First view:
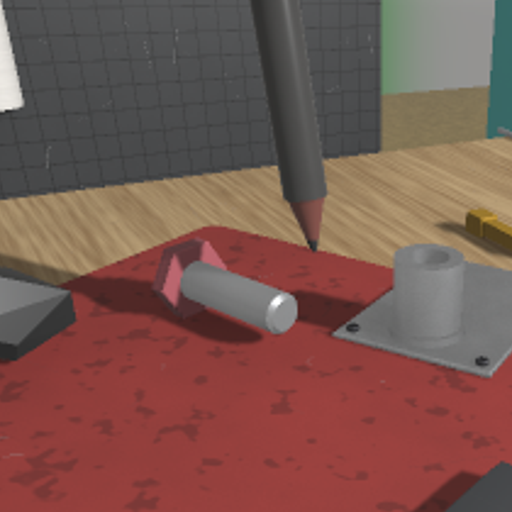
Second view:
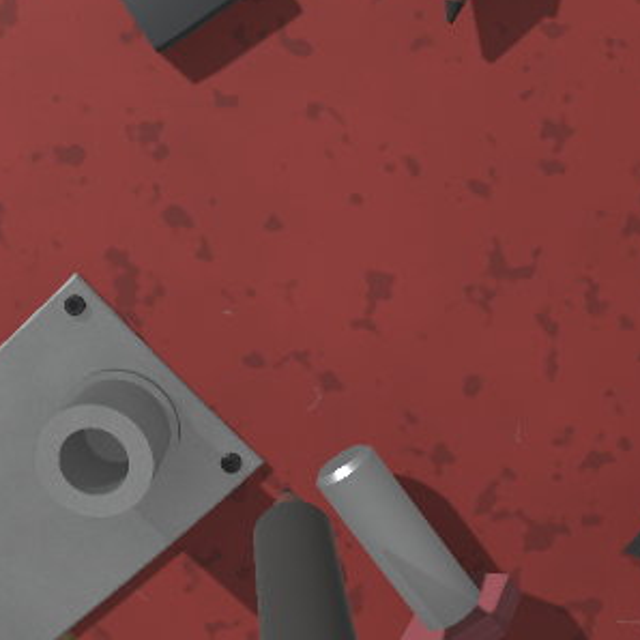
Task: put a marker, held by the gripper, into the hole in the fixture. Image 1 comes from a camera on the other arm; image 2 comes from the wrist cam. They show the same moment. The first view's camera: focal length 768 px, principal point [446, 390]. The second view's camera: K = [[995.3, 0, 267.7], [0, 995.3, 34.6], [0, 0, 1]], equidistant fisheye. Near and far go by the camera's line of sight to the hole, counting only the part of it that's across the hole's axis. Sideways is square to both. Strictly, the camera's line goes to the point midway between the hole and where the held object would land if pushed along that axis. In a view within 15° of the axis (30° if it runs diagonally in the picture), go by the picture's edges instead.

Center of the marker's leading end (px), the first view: [314, 252]
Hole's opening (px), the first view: [429, 256]
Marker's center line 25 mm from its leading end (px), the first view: [302, 179]
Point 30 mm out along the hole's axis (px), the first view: [432, 174]
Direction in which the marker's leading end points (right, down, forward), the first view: [0.08, 0.90, 0.43]
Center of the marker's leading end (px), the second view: [287, 491]
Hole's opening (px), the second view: [93, 461]
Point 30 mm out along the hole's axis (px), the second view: [60, 506]
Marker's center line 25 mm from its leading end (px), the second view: [295, 549]
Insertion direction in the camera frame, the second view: [0.04, 0.14, 0.99]
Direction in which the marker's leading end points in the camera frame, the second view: [-0.04, 0.00, 1.00]
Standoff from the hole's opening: 4.1 mm
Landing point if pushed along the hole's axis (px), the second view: [287, 485]
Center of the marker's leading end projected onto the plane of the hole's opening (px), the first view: [315, 263]

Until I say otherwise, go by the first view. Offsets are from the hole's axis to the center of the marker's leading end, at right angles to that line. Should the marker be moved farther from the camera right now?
Yes

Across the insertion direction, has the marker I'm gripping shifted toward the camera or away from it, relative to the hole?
It has shifted toward the camera.

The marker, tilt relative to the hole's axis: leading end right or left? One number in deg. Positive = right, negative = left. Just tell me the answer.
7

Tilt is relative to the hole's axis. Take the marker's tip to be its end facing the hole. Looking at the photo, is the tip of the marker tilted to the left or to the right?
To the right.

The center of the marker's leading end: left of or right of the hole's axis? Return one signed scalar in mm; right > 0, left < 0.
-40.6

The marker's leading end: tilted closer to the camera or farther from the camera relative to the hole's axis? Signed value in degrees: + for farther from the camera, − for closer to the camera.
-6
